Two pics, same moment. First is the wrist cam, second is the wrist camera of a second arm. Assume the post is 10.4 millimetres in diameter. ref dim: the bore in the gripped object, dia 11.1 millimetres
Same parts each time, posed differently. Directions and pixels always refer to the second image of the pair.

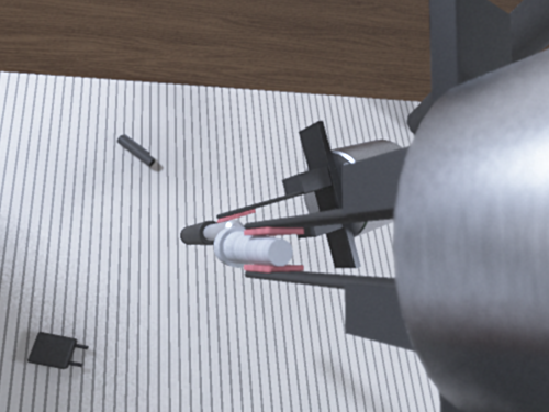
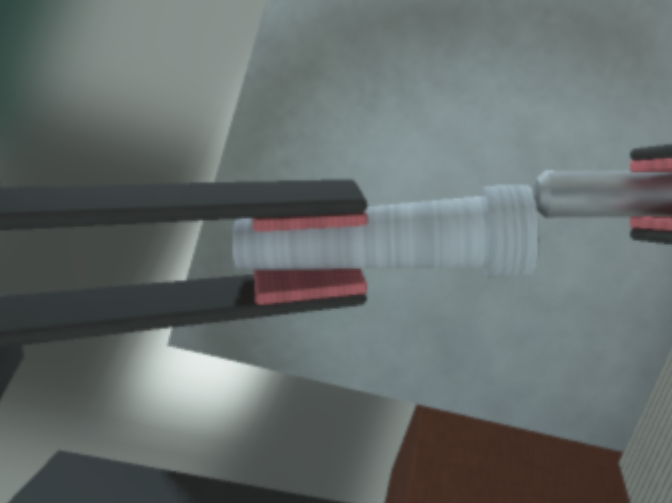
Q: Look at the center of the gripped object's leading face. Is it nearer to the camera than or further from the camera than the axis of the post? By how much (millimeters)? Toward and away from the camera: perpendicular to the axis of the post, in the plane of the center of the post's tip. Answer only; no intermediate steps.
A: 4.8 mm further
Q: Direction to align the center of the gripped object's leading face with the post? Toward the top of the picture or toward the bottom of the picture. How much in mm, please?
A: 7.8 mm up
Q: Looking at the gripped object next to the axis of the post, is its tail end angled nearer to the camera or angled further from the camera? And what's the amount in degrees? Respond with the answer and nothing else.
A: 0.4° nearer
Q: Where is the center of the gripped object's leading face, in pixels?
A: (529, 229)
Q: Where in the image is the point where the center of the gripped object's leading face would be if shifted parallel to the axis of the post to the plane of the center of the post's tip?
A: (533, 229)

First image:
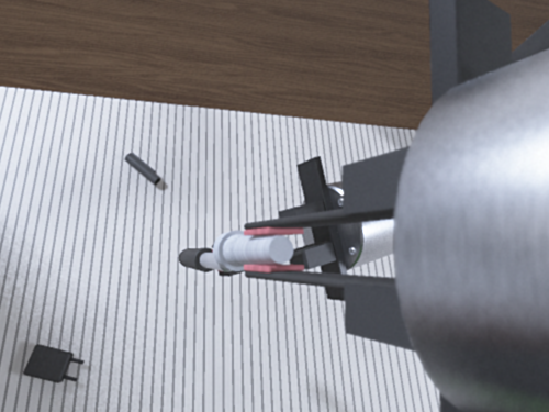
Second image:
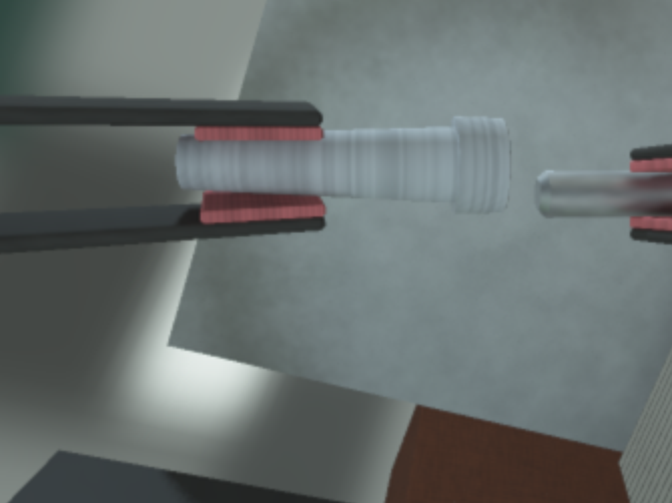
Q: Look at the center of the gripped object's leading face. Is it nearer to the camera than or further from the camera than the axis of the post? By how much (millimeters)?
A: 1.1 mm nearer
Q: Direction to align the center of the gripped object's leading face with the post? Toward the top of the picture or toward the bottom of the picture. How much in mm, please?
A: 6.1 mm down
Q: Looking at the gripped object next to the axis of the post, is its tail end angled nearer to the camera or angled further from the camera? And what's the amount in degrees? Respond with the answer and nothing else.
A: 2.5° nearer
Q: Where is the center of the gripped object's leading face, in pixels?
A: (501, 165)
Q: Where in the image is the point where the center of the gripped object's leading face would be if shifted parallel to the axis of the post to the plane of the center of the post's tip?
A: (538, 166)

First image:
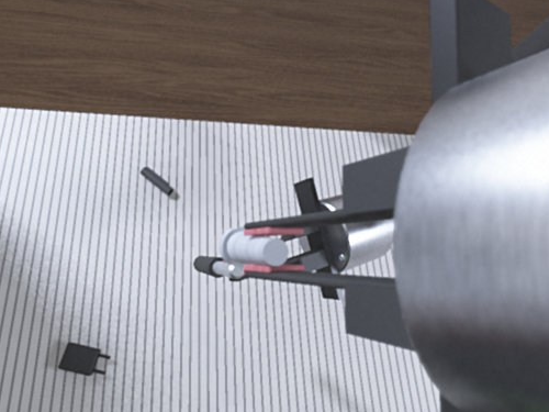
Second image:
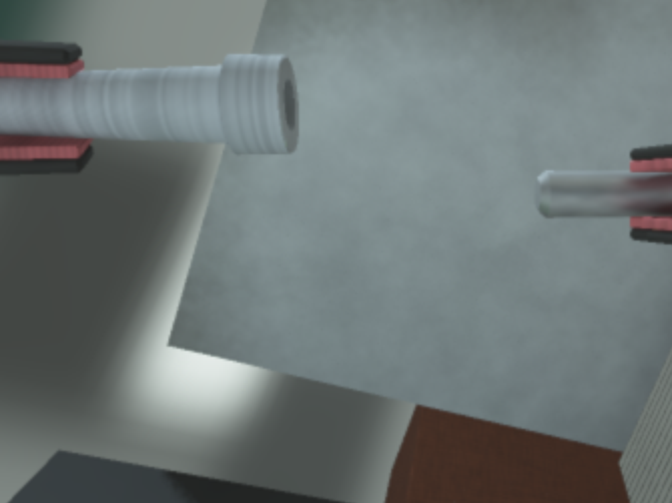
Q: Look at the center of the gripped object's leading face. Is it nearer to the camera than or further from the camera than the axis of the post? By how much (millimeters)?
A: 9.3 mm further
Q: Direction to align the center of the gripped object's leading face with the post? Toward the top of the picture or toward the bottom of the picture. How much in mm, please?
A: 17.8 mm down
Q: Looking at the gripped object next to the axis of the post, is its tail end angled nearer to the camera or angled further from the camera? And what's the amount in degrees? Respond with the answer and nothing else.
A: 2.0° further
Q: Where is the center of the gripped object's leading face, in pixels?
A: (289, 105)
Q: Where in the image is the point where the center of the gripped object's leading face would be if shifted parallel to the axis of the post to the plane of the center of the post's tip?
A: (530, 114)

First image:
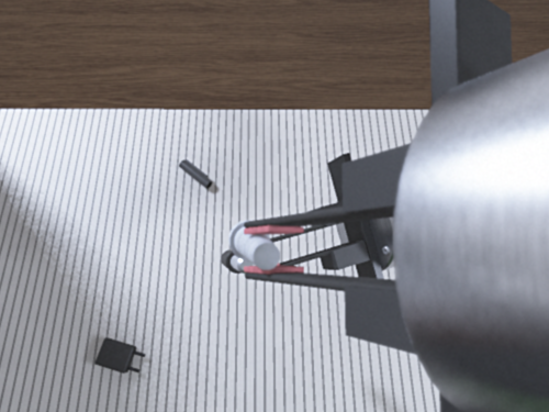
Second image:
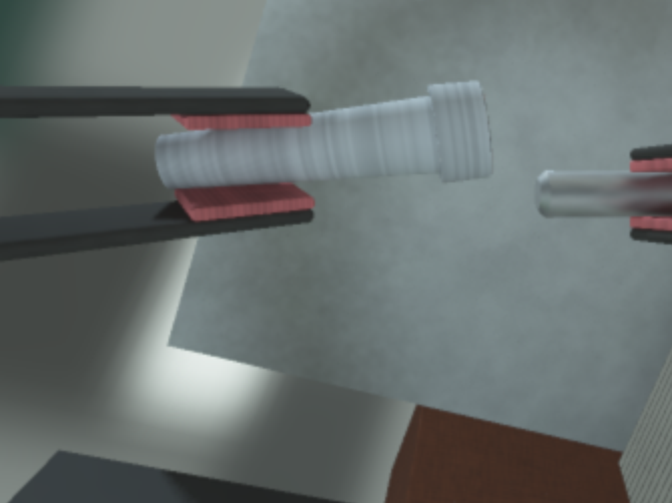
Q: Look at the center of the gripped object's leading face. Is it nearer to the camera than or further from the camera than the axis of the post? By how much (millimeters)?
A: 2.3 mm nearer
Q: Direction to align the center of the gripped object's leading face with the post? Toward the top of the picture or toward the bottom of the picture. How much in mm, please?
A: 13.6 mm down
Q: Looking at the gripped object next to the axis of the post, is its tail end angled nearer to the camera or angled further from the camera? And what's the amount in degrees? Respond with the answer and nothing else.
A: 1.5° further
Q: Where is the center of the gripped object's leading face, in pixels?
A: (484, 129)
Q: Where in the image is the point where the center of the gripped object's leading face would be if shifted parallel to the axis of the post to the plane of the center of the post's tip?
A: (540, 131)

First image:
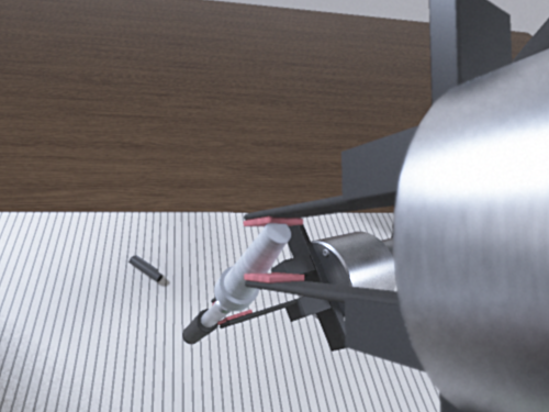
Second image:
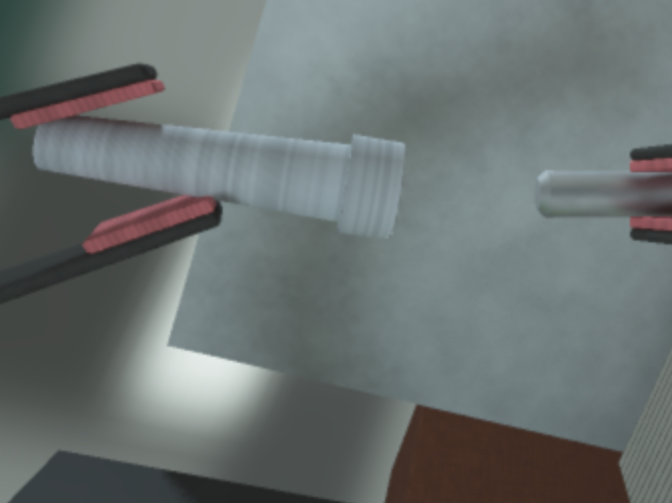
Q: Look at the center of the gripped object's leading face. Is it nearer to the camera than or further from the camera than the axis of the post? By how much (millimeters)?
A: 2.7 mm further
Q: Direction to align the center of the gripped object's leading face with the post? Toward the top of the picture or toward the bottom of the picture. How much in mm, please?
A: 0.8 mm down
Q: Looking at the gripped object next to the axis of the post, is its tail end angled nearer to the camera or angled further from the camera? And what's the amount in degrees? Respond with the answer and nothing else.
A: 5.8° nearer
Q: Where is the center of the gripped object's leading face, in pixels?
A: (396, 190)
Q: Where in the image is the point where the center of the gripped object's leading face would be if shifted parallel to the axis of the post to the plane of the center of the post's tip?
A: (534, 190)
